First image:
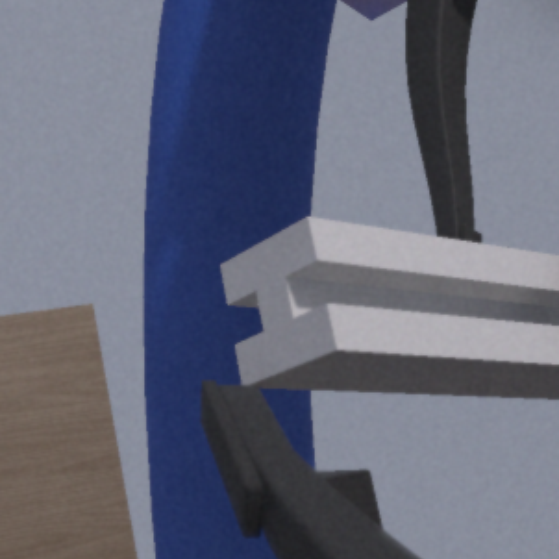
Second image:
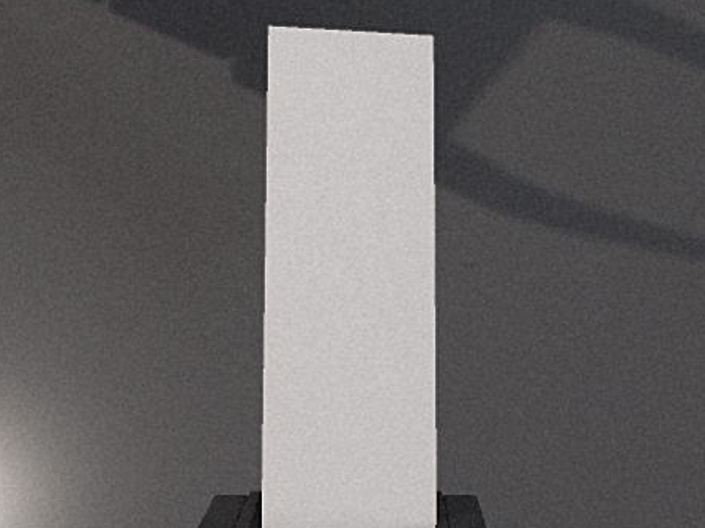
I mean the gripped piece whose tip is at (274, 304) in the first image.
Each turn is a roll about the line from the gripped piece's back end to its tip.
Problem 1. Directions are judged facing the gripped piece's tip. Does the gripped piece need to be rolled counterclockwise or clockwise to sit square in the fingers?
clockwise
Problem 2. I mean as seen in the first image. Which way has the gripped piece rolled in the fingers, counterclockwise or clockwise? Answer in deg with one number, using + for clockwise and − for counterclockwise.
-7
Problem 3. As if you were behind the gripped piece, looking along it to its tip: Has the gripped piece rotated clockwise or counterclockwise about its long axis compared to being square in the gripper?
clockwise
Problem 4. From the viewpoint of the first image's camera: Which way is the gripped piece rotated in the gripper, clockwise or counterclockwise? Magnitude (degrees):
counterclockwise, 7 degrees
